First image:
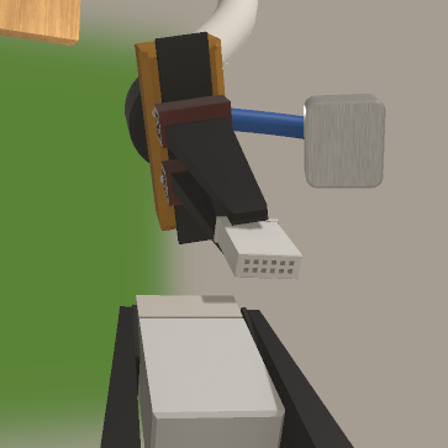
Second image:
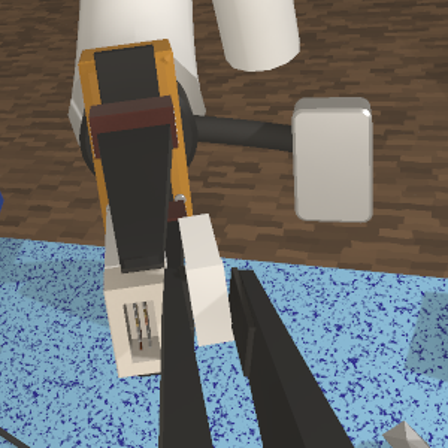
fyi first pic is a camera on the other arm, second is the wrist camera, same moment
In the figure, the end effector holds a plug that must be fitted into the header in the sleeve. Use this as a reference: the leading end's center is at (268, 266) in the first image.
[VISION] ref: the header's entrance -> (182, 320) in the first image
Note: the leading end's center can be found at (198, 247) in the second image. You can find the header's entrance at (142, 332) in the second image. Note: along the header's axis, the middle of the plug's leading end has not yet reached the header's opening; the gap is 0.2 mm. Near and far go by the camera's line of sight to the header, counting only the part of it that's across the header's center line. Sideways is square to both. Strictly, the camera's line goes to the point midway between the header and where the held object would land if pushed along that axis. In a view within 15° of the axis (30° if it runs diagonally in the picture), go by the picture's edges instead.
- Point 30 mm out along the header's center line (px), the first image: (168, 268)
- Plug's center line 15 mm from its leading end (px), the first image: (253, 242)
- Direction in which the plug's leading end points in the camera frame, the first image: [0.07, 0.30, -0.95]
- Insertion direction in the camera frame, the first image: [0.07, 0.30, -0.95]
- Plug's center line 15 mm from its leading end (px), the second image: (205, 281)
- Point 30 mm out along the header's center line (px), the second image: (147, 420)
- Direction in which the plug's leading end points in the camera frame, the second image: [-0.05, -0.30, 0.95]
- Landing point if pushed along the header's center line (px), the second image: (198, 246)
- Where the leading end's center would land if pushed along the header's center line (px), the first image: (268, 266)

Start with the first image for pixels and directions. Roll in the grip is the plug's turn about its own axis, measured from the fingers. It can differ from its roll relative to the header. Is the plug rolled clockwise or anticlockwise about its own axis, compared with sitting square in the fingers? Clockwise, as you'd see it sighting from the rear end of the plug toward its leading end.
Anticlockwise

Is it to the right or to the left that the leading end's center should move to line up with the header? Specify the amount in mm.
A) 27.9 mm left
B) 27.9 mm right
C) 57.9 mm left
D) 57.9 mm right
A

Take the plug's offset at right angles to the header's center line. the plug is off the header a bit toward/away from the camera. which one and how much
toward, 5.3 mm

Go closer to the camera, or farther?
Farther.
